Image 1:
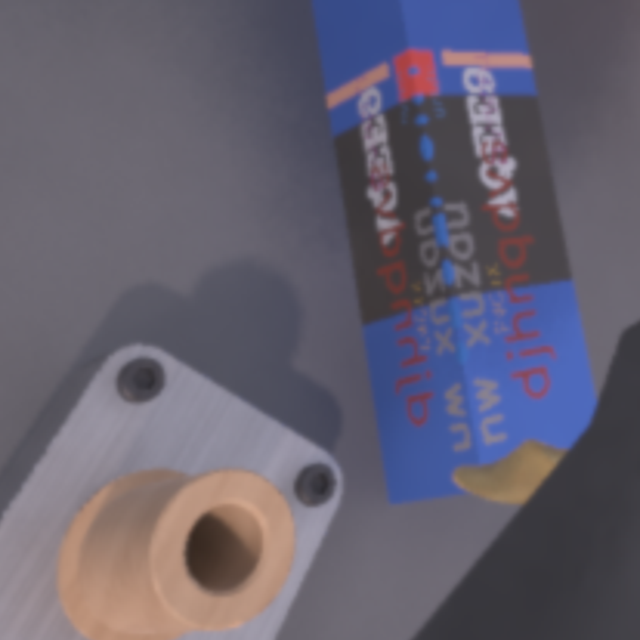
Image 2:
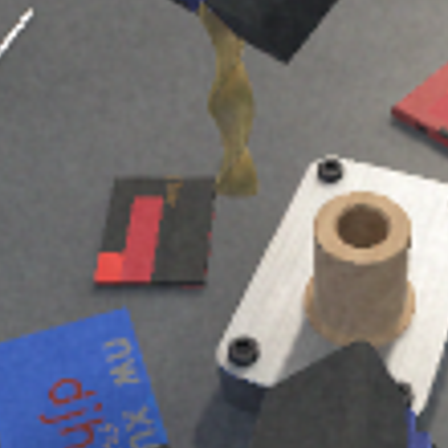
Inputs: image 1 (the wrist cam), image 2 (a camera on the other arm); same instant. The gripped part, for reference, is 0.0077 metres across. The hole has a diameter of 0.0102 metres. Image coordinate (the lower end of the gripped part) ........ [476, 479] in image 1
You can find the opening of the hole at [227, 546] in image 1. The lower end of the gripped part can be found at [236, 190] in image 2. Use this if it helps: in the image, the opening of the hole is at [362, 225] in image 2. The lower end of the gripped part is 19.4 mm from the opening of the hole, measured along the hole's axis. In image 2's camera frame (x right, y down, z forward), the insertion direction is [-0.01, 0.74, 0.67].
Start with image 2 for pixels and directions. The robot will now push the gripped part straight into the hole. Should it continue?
Not yet. Move the gripped part 22.8 mm right and 8.7 mm to the far side. Then push it straight in.
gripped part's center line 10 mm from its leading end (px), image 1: [524, 471]
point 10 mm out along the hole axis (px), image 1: [267, 541]
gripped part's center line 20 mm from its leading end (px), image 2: [230, 105]
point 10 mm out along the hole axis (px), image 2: [363, 189]
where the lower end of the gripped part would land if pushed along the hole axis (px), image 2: [241, 263]
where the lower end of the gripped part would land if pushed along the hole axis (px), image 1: [392, 492]
